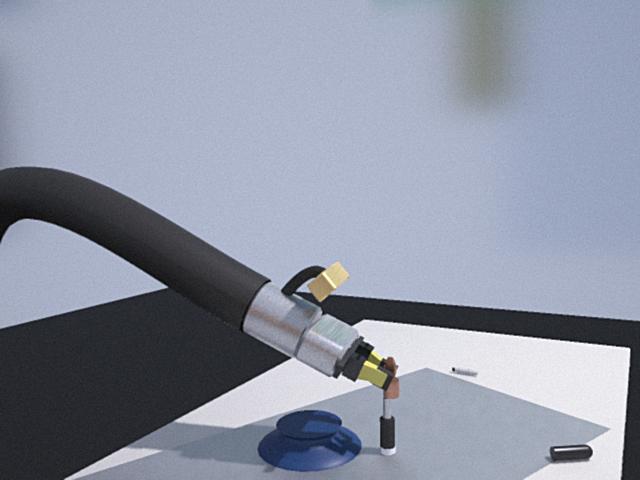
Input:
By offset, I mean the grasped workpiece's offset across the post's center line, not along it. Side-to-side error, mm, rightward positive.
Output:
5 mm
